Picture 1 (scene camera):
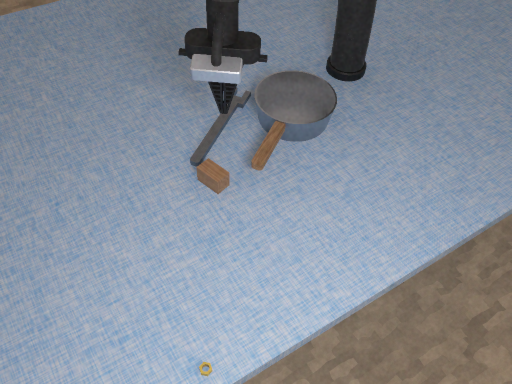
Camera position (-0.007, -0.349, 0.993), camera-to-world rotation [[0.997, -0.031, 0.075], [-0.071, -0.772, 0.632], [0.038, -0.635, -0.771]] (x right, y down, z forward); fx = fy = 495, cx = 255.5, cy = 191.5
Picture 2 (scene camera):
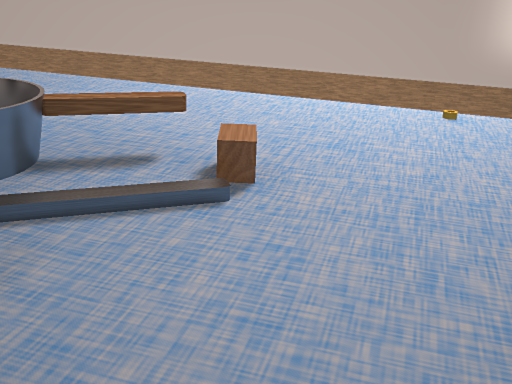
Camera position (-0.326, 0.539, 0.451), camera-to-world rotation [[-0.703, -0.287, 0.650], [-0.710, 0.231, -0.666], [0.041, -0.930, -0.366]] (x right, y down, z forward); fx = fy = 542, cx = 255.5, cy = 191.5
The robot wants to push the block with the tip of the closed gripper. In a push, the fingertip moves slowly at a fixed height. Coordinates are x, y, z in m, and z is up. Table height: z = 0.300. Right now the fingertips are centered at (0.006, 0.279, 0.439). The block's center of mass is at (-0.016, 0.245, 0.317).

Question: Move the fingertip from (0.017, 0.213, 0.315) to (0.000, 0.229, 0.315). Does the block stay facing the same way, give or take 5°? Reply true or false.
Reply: true
